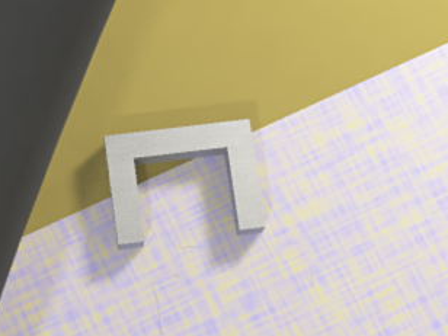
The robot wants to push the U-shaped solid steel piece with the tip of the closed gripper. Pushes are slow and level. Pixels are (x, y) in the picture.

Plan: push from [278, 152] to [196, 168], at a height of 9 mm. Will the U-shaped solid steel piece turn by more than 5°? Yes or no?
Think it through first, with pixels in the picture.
In the picture, it goes mostly left.
The center of mass is at [181, 172].
The push's line passes through the center of mass.
Pushing left, through the center of mass, slides it with almost no turn.
Answer: No
